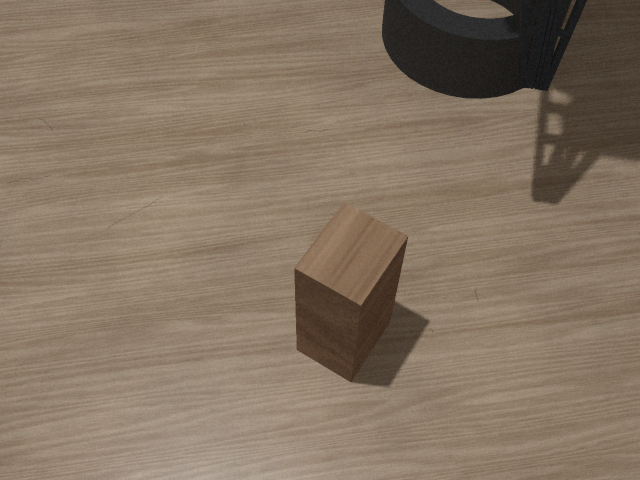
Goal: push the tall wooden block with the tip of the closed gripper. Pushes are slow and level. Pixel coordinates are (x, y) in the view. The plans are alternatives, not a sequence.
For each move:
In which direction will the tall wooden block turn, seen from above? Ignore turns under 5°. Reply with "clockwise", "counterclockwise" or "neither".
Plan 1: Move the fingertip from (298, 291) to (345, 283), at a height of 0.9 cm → clockwise
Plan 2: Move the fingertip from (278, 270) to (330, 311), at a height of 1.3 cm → neither
